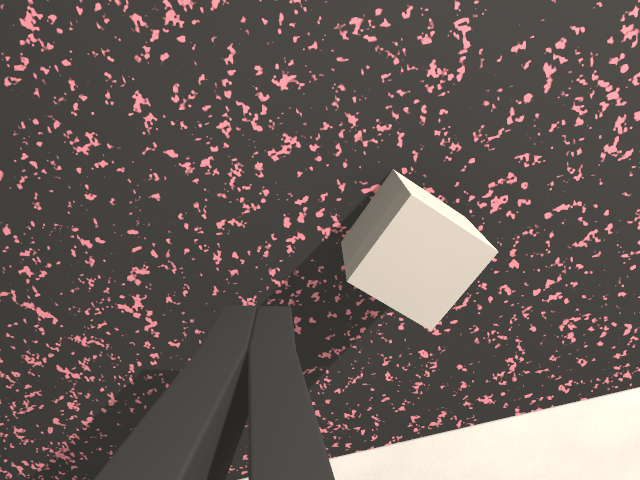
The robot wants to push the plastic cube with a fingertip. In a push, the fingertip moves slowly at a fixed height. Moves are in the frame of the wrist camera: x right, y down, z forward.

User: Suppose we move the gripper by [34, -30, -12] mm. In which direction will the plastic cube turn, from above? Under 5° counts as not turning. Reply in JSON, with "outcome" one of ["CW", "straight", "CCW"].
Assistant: {"outcome": "CW"}
